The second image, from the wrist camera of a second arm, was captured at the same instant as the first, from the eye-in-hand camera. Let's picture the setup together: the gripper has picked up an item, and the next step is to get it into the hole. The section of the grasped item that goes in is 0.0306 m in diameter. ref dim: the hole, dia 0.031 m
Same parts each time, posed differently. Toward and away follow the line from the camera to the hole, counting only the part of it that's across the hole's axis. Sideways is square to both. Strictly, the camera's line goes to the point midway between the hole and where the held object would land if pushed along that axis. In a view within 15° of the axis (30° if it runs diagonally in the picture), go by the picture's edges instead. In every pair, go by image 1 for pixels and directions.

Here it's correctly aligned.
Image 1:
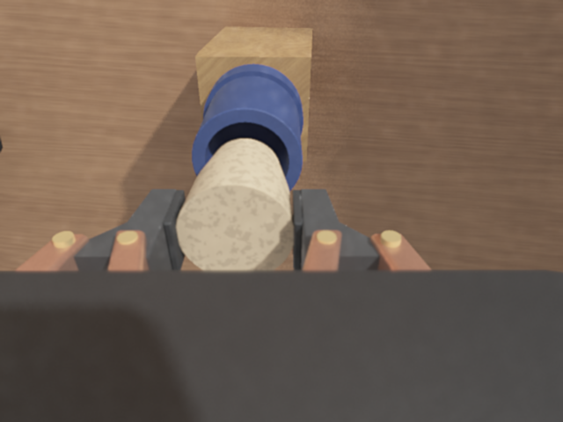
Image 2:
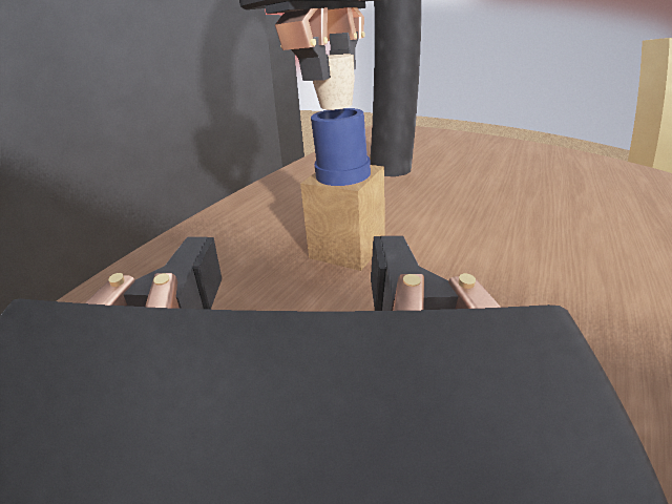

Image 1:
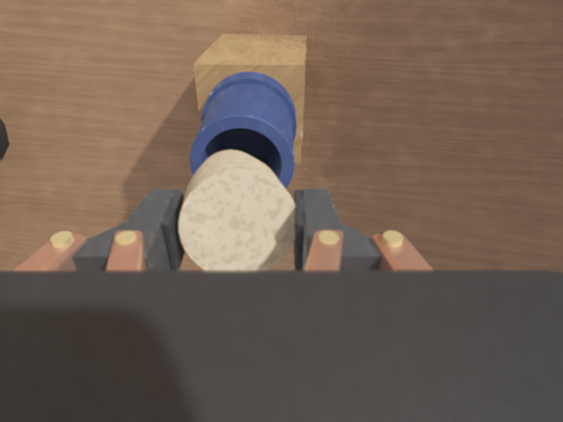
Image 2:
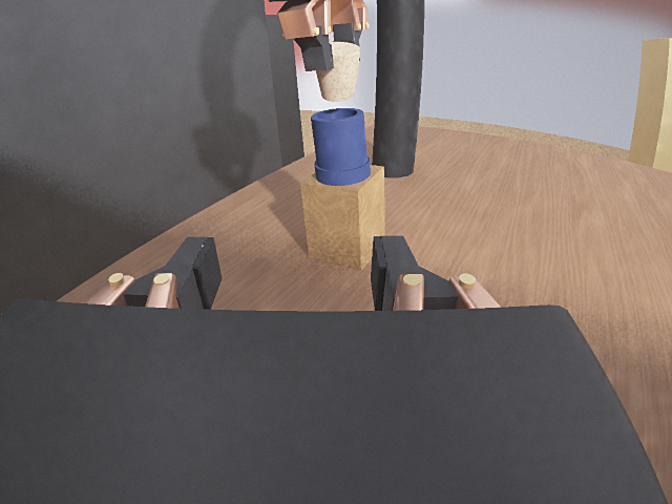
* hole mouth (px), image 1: [242, 165]

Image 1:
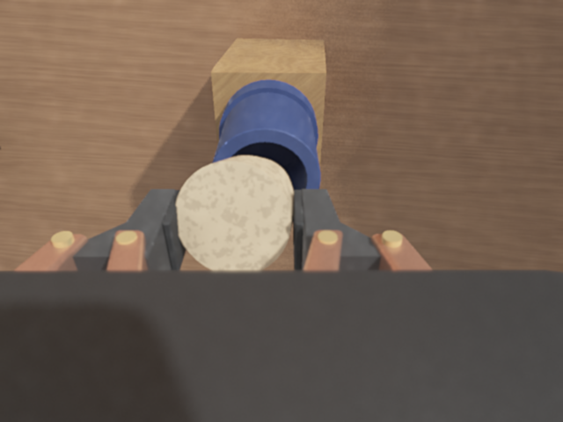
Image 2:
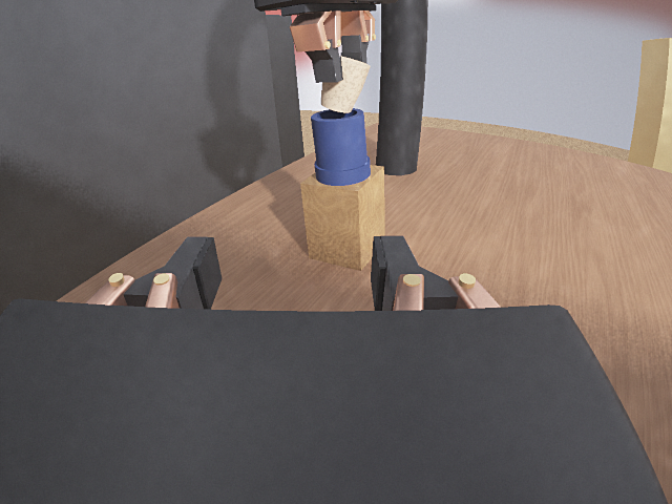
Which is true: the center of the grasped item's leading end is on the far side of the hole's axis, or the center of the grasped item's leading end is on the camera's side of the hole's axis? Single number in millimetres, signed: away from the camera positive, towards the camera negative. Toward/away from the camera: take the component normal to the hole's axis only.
+2.0
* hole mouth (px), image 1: [265, 180]

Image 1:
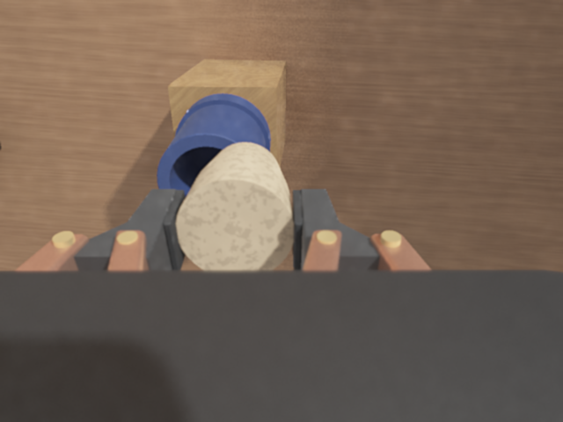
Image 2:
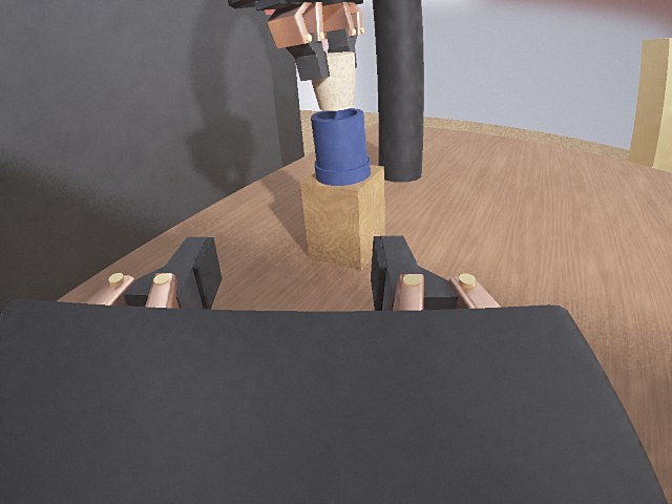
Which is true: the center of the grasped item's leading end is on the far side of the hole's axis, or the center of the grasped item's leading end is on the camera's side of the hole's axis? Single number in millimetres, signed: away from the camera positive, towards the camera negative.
-12.6
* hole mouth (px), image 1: [209, 184]

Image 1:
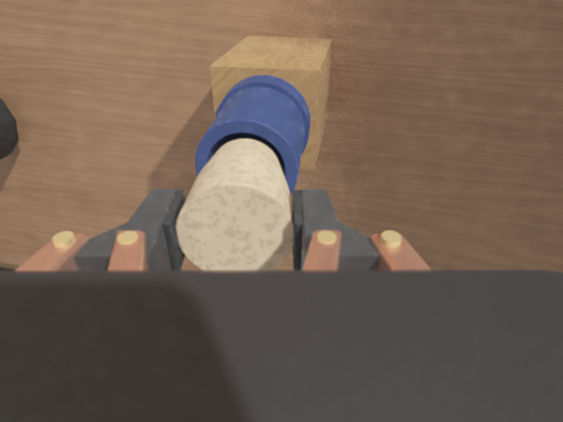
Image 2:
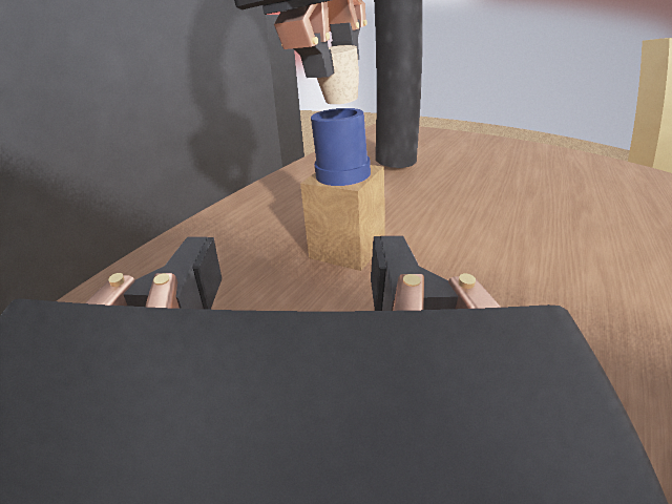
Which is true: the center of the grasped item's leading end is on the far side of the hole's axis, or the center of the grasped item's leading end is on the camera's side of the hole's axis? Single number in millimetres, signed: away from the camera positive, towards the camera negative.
-7.0
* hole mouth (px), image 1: [246, 169]

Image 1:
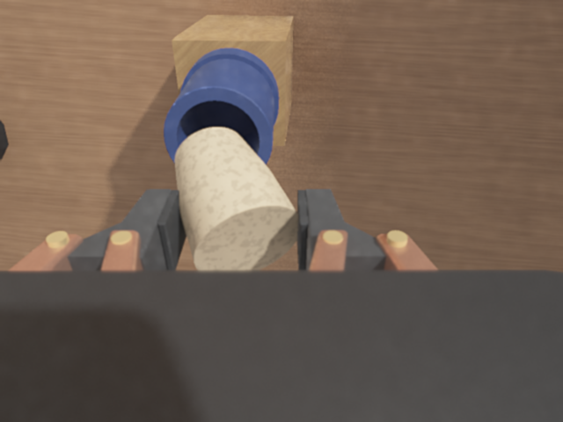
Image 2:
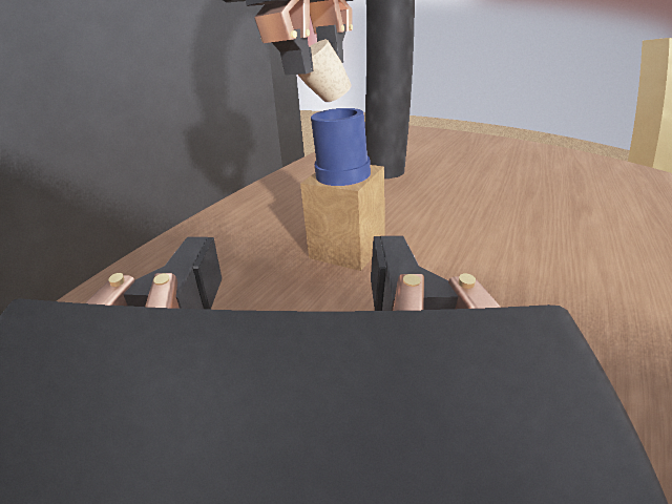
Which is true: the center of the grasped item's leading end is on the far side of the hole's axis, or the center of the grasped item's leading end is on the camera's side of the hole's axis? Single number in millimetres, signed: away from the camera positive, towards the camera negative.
-1.8
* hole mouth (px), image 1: [218, 141]
